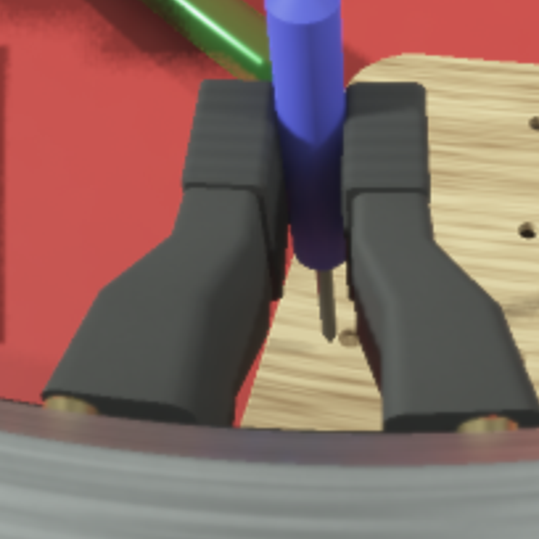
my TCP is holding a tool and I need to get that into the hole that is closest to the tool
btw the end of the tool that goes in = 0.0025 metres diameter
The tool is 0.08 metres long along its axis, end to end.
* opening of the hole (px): (350, 337)
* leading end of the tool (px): (330, 342)
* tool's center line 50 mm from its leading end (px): (314, 160)
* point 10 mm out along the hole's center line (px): (347, 309)
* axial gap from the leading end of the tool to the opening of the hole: 2.6 mm
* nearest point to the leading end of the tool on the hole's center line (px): (349, 330)
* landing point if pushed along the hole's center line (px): (331, 349)
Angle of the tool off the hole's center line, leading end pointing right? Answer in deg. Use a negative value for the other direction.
-1
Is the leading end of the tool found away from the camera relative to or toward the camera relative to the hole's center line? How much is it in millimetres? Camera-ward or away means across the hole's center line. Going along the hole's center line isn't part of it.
toward, 2.0 mm
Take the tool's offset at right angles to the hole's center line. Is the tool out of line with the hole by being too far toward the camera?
Yes
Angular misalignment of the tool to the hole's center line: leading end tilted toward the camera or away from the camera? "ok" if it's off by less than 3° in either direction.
ok
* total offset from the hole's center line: 3.9 mm
